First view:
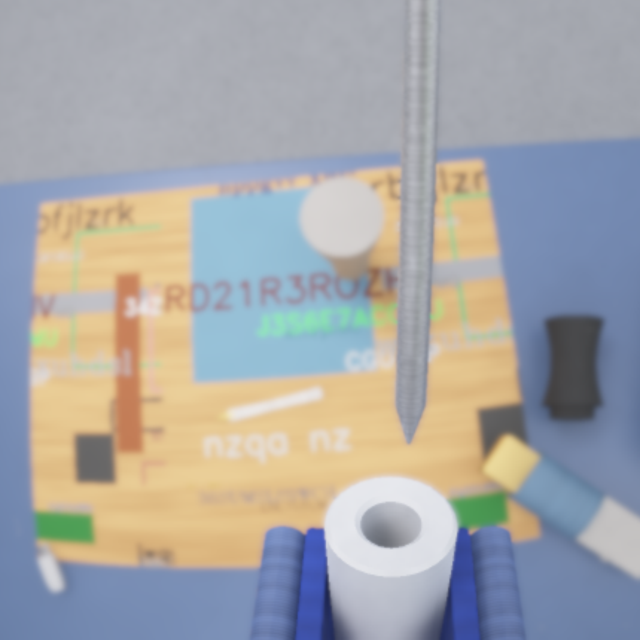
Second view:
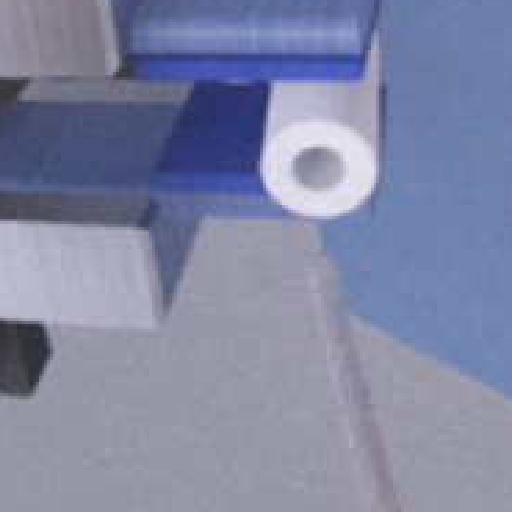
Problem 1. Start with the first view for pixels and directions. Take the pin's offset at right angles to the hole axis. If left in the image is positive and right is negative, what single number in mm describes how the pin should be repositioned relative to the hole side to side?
+1 mm

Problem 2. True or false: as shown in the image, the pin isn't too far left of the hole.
True

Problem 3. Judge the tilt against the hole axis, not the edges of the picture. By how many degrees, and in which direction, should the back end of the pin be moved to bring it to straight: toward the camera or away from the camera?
10°, toward the camera

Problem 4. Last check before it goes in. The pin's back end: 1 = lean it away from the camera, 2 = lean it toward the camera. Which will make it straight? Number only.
2

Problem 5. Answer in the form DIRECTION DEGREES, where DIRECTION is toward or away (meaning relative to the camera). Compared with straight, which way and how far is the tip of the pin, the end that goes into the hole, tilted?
toward 10
